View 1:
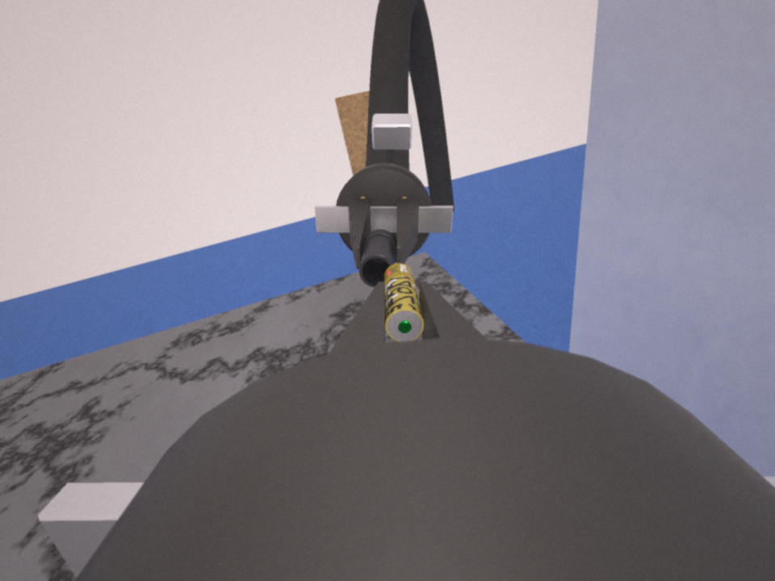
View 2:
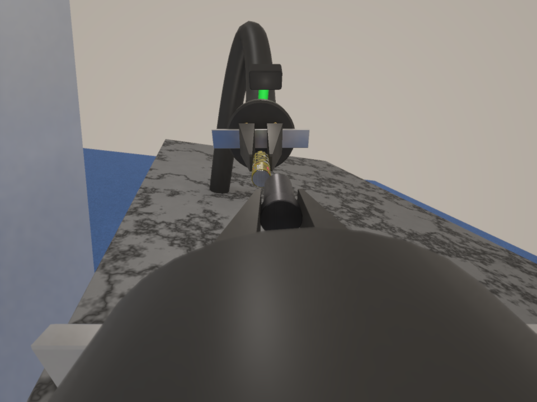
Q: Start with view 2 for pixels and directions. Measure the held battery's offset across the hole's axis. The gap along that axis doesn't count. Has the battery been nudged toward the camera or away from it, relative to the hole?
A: Toward it

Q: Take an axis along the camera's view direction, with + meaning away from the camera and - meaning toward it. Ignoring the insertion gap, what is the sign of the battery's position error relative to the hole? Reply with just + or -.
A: -

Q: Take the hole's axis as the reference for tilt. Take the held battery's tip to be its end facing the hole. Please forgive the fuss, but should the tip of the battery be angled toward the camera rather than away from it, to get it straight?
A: Yes

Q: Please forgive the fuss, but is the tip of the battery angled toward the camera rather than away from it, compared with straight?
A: No

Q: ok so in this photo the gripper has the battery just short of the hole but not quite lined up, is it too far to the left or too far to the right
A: too far to the left

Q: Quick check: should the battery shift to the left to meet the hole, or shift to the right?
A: It should shift to the right.

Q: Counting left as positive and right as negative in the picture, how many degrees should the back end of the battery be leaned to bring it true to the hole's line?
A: -2°

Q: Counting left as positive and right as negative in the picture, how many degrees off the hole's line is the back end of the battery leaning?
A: 2°

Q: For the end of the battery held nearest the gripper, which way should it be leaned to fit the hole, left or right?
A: right
